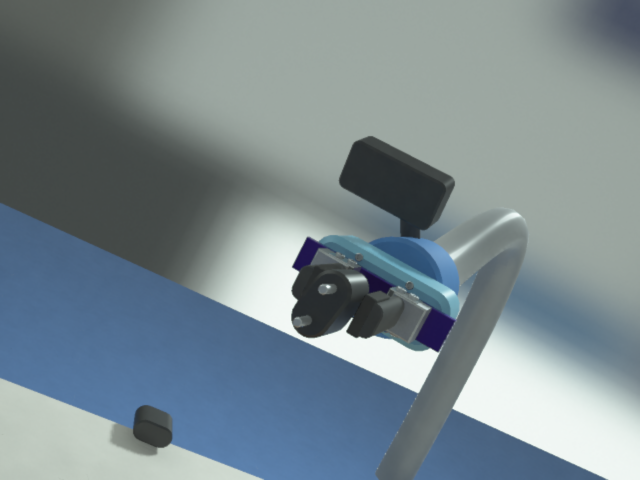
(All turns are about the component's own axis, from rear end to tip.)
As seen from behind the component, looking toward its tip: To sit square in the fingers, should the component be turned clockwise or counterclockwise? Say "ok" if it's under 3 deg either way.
Clockwise
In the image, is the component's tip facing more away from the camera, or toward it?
Toward
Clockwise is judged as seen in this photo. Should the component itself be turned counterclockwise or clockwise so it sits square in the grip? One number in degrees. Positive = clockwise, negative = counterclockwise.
-10.2
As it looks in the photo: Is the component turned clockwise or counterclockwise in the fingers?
Clockwise
